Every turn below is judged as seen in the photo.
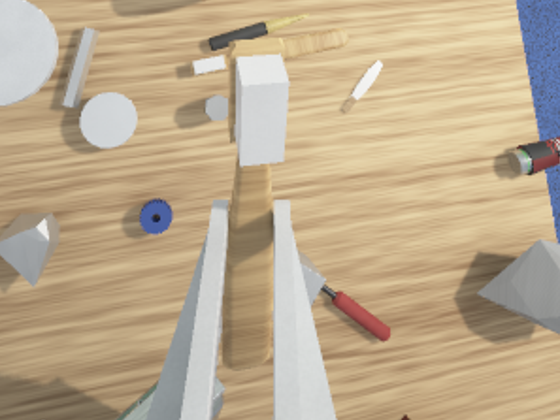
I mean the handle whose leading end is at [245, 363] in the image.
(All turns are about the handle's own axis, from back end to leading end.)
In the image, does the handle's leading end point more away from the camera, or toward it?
Away
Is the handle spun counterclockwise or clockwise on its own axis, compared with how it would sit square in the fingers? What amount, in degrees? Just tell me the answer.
Counterclockwise, 10.1°
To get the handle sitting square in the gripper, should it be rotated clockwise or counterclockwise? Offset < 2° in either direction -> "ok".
Clockwise
